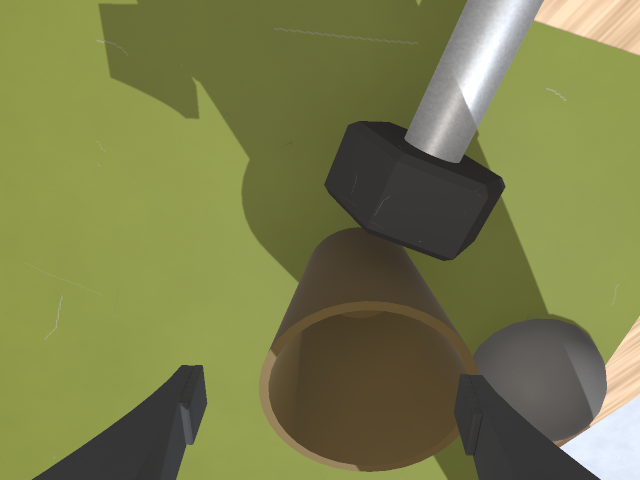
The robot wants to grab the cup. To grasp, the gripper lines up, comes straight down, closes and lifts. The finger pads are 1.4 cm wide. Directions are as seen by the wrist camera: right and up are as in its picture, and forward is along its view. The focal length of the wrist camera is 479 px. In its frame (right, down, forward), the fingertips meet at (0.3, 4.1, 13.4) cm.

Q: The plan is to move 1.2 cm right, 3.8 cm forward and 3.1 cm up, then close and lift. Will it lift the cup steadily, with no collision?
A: No.

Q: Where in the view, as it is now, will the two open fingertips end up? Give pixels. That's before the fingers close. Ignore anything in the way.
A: (263, 267) and (459, 273)
